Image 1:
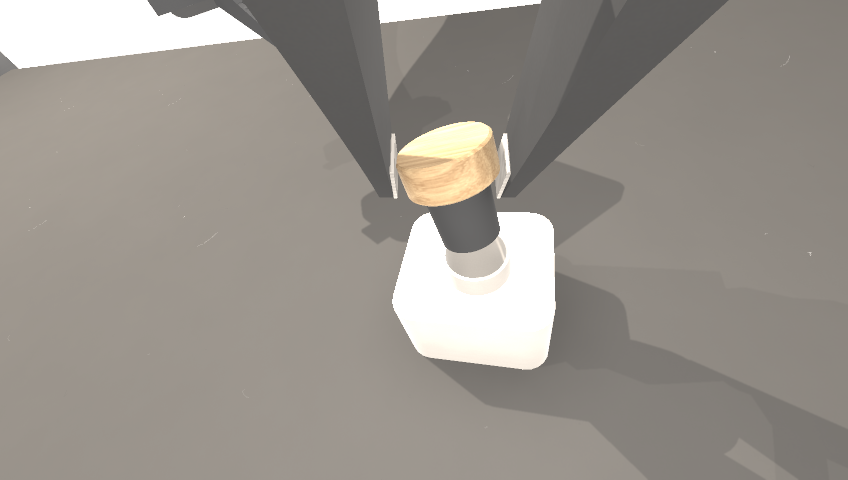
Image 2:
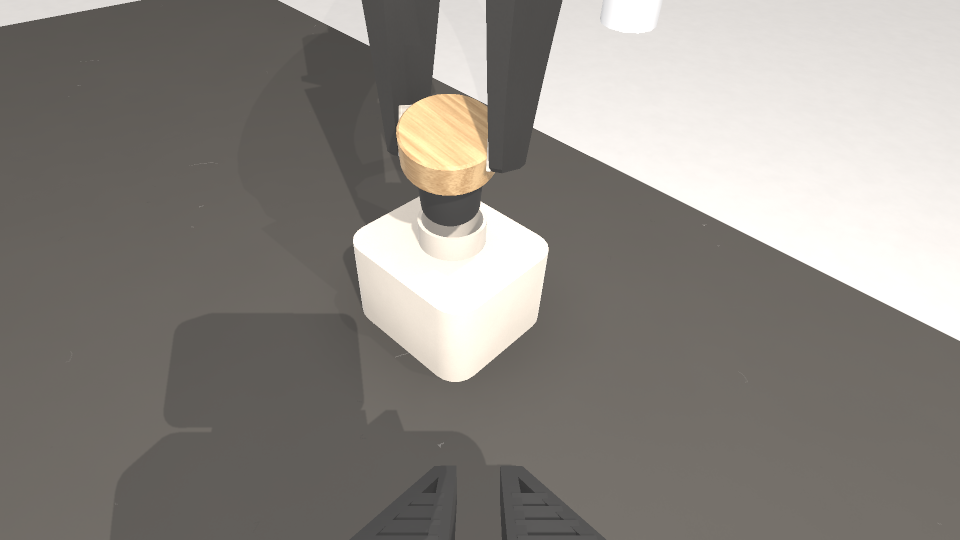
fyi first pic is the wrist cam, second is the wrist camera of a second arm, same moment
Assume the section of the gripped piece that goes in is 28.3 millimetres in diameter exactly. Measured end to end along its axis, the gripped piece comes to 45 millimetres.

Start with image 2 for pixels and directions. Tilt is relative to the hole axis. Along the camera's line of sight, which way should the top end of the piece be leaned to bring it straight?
Away from the camera

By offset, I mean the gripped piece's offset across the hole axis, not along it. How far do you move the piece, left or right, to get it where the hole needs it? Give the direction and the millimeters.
1 mm right

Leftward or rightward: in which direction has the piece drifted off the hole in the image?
Leftward

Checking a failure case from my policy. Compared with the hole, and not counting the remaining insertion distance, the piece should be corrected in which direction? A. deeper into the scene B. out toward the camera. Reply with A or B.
A

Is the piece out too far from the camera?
No
